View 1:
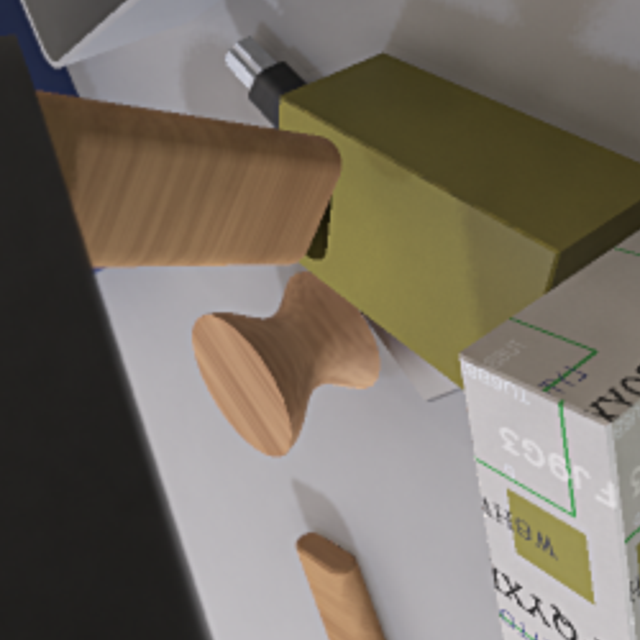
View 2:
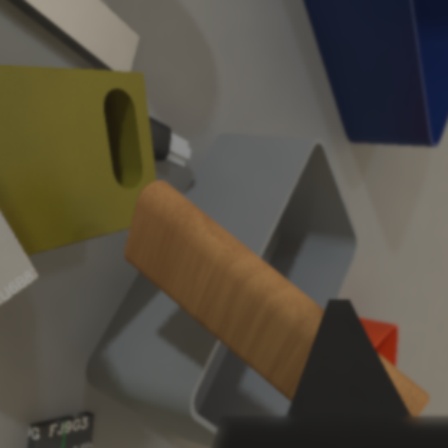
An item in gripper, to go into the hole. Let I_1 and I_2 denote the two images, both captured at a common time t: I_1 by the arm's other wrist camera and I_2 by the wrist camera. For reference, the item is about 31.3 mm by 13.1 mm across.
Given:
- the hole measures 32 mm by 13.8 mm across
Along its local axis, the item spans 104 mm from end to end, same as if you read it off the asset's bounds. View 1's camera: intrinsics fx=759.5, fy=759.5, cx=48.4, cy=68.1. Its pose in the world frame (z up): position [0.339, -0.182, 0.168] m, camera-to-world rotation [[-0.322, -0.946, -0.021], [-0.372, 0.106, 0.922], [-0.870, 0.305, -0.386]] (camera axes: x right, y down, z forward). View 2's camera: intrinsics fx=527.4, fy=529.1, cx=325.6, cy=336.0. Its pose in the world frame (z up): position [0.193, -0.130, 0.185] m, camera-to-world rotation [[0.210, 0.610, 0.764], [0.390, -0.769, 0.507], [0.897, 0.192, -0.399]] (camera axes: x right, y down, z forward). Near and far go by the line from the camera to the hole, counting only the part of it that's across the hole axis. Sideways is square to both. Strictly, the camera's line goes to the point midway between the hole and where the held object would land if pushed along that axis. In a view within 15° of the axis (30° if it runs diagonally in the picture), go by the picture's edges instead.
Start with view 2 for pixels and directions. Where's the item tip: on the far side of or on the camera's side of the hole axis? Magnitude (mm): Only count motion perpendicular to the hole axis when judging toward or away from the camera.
10.7 mm to the camera's side

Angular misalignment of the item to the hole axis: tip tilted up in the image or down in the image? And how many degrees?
29° up

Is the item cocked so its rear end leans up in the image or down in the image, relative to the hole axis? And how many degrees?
29° down

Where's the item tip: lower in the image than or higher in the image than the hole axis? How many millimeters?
24.8 mm lower

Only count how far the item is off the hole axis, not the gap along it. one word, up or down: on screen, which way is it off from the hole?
down

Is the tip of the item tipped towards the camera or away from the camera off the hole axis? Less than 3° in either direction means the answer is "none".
towards
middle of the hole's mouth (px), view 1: (309, 210)
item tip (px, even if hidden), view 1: (303, 200)
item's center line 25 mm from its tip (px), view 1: (233, 195)
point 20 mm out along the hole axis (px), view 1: (252, 239)
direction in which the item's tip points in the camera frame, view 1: [0.79, 0.15, 0.60]
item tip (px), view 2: (143, 220)
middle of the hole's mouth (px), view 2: (124, 140)
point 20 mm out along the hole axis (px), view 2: (170, 143)
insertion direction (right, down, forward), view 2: [-0.90, -0.19, 0.40]
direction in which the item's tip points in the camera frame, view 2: [-0.76, -0.62, 0.18]
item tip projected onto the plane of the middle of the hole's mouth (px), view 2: (99, 214)
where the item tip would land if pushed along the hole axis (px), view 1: (363, 170)

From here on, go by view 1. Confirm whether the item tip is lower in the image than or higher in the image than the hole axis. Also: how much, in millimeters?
2.8 mm higher
